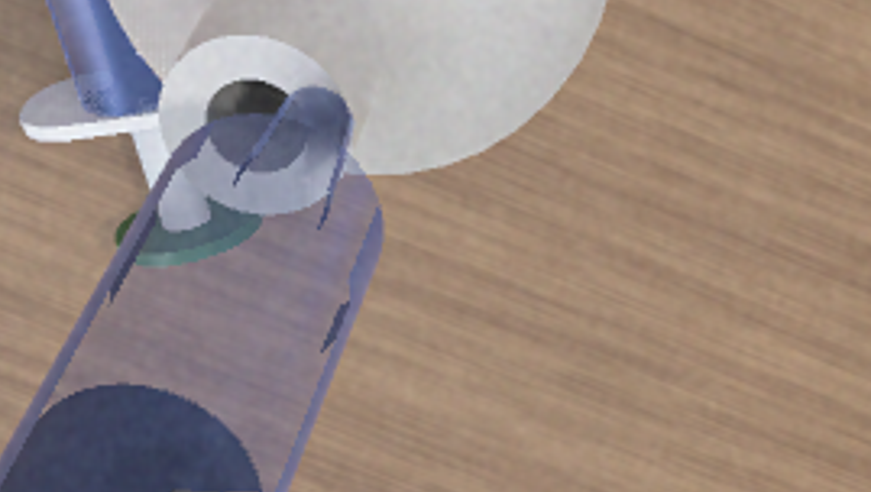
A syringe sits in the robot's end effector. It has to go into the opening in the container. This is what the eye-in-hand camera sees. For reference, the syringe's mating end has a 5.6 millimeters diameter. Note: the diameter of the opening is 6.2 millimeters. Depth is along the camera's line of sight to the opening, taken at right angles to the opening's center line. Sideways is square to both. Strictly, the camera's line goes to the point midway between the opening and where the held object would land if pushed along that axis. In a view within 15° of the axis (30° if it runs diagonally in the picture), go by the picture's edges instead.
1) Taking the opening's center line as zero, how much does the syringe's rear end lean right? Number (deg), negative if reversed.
-1

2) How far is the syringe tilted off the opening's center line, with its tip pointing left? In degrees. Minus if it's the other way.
-1

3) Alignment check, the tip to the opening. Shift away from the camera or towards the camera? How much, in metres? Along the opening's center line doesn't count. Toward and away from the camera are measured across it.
Away, 0.0023 m

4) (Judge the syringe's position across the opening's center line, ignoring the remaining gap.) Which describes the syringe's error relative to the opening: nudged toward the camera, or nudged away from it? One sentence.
It's nudged toward the camera.

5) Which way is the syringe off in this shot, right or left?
It's off to the right.

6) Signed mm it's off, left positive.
-3.2 mm
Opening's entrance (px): [256, 126]
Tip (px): [317, 120]
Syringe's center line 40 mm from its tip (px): [163, 444]
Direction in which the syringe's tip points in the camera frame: [0.01, -0.57, 0.82]

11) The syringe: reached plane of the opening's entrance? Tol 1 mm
Yes
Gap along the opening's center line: 0.0002 m
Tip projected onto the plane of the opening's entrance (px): [317, 119]
